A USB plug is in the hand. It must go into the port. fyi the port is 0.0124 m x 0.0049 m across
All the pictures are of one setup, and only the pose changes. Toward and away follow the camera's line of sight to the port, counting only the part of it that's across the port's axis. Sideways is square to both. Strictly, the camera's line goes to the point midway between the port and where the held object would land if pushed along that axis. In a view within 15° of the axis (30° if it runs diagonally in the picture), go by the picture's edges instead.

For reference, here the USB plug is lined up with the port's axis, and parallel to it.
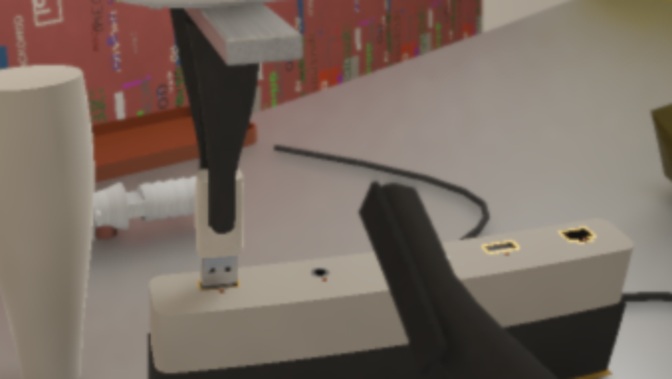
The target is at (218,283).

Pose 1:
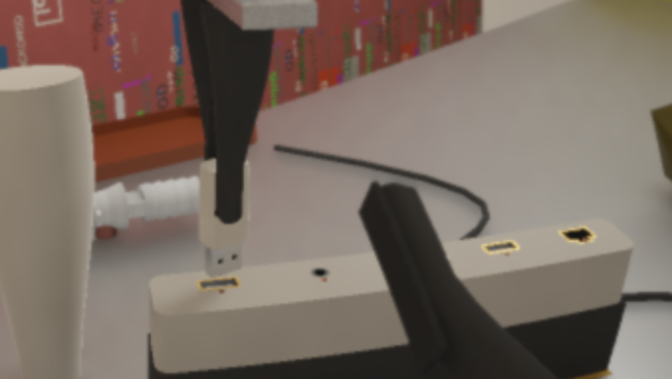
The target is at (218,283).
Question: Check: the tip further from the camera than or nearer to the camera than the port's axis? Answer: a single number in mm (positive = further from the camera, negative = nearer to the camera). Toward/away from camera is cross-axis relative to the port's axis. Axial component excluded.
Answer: -0.4
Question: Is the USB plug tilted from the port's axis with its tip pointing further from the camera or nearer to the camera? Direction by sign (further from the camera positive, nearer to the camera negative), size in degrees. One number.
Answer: 1.1
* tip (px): (223,271)

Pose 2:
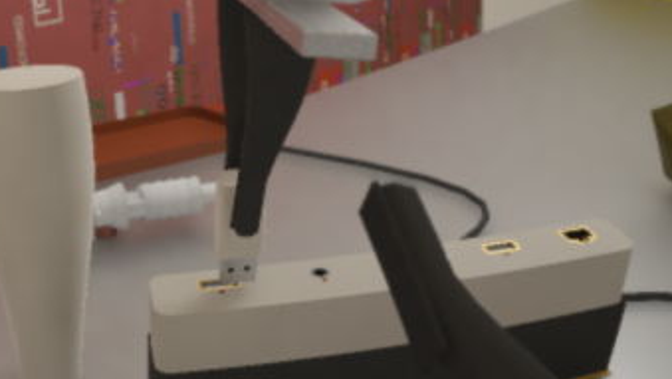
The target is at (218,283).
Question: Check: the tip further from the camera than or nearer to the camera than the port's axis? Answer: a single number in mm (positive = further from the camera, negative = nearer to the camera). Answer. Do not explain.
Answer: -2.3
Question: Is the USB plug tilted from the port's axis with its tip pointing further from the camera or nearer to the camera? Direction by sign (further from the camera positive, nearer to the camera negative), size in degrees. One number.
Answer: 6.4
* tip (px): (237,279)

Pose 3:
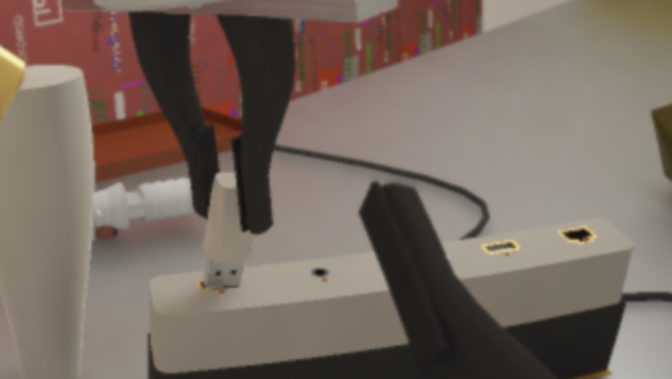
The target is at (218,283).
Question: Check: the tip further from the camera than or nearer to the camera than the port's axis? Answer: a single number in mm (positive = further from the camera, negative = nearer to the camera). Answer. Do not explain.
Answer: -1.1
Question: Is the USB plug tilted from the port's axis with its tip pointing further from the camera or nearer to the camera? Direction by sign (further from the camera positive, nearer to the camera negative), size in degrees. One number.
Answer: 3.6
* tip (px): (221,282)

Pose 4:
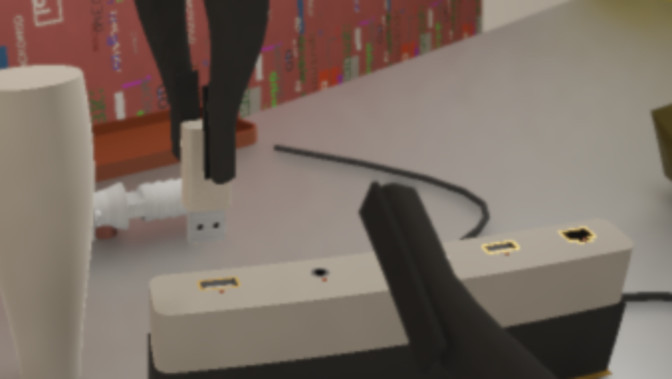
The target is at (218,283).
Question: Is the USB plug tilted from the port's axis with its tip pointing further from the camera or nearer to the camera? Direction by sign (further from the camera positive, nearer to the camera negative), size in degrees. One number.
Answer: -5.0
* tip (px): (206,240)

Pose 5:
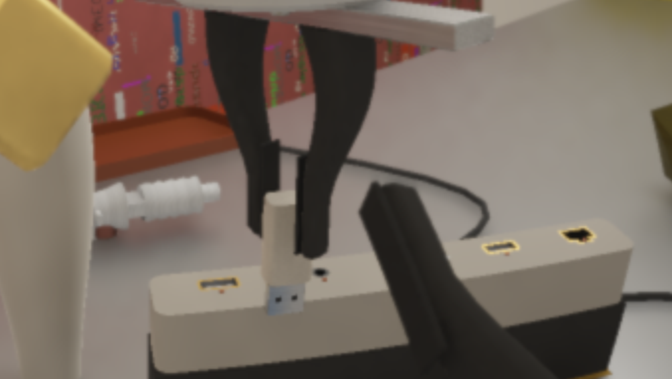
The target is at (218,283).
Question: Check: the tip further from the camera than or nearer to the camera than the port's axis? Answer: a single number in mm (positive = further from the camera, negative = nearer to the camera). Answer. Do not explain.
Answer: -16.1
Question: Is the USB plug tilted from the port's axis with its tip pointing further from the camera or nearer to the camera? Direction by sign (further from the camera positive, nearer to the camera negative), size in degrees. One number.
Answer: -1.3
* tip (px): (283,310)

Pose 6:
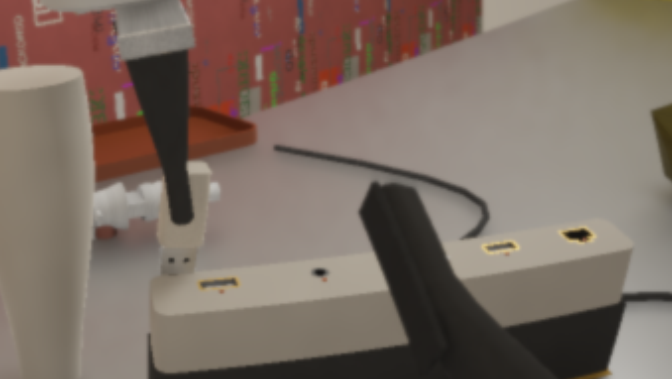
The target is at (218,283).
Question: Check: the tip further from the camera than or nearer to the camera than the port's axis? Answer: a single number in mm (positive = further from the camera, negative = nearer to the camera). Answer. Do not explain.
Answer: 6.8
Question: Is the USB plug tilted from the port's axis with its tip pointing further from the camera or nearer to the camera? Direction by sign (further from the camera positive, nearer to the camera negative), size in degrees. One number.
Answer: 0.7
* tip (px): (175,271)

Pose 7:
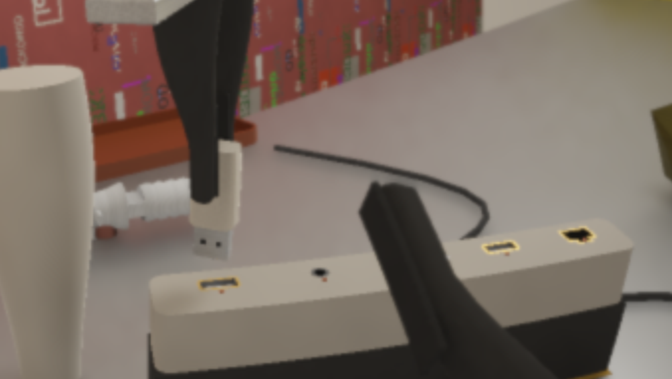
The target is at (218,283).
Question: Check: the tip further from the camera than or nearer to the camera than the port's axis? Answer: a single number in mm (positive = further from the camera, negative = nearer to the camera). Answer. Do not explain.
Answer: 1.9
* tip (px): (212,255)
